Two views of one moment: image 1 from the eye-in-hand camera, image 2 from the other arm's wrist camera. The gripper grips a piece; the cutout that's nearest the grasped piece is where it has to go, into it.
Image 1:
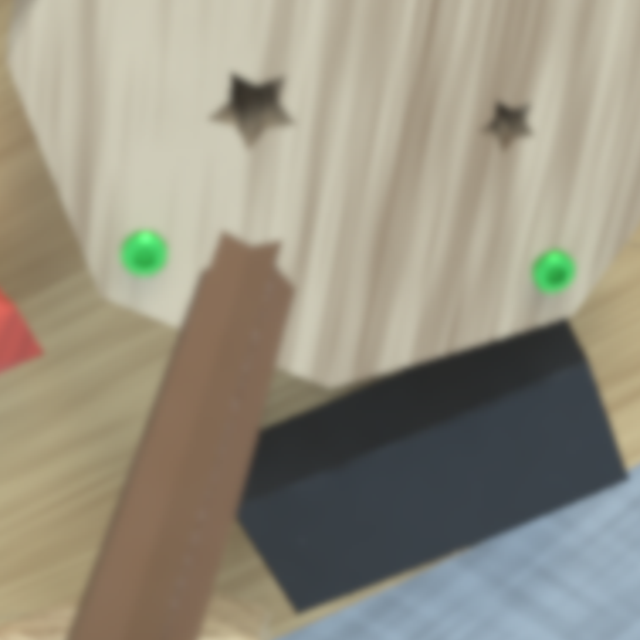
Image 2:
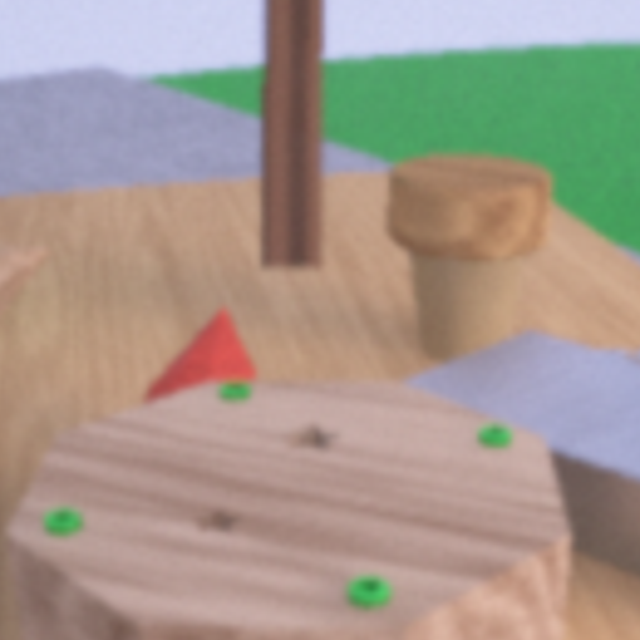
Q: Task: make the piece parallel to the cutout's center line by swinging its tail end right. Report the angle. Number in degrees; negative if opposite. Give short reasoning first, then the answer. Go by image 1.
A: Tip at [249, 267]
30 mm back along its center line: [174, 501]
If it were straight, that would be at [291, 480]
The difference has a component of 119.6 px left
At about 13.1 px/mm, that's 119.6 / 13.1 = 9.1 mm
Its tail end leans asin(9.1 / 30) = 18° that way, so its tip points right
Answer: 18

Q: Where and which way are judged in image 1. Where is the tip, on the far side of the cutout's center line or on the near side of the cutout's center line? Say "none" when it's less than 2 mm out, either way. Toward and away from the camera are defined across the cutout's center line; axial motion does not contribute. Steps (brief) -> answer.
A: Image 1: tip at [249, 267], cutout at [253, 108]
Image 2: tip at [289, 268], cutout at [309, 438]
Let g be the gap along the axis, d the offset away from image 1's camera, and s the offset to the right in image 1
s ≈ -4.0 mm
In image 1 it looks 14.2 mm out along the axis: 0.45 g + 0.89 d + 0.03 s = 14.2
In image 2 it looks 25.2 mm out along the axis: 0.91 g + 0.05 d - 0.41 s = 25.2
Solving: g = 25.7 mm, d = 3.1 mm
Answer: far side
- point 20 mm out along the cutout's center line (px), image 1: [277, 199]
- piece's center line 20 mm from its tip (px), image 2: [290, 134]
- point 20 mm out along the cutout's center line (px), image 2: [307, 314]
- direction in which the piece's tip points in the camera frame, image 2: [-0.01, 0.99, 0.12]
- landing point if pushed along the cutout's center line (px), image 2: [292, 426]
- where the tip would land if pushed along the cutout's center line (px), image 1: [223, 141]
